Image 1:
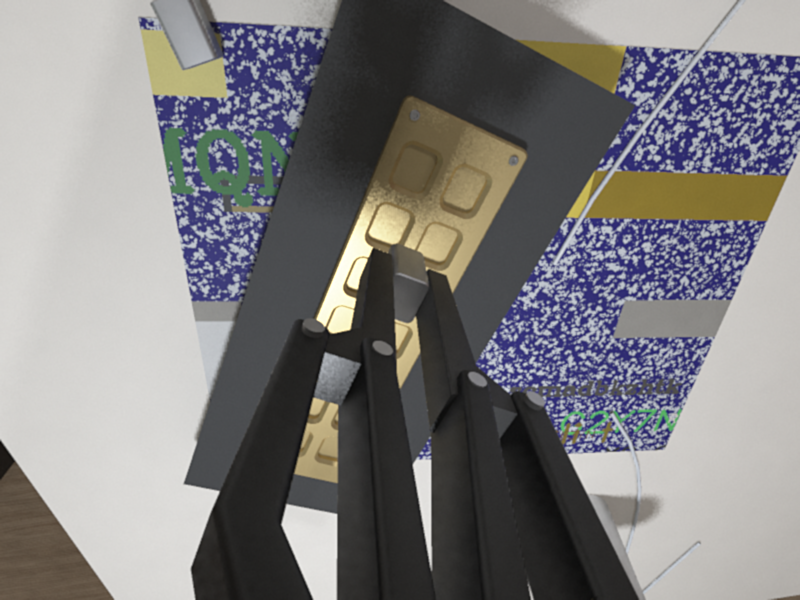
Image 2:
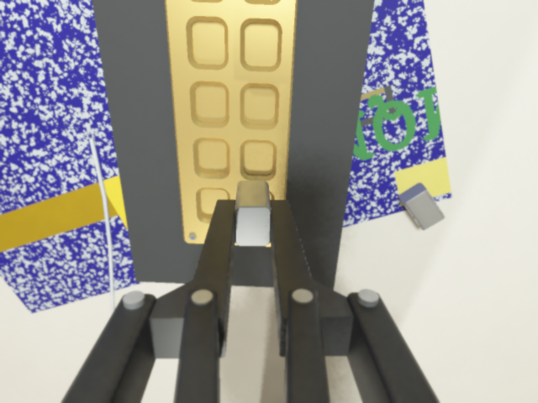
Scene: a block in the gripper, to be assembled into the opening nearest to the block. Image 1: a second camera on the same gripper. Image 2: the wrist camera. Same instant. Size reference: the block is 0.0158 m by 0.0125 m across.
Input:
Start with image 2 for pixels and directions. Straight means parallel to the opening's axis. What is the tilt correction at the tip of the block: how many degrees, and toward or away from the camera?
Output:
2° toward the camera
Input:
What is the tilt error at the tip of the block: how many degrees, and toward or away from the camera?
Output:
2° away from the camera
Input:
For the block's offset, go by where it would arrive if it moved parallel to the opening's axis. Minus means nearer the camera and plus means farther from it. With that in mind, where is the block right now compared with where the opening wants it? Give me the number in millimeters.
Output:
+1.3 mm
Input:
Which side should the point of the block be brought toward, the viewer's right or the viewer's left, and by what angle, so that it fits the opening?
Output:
The viewer's right, 3°
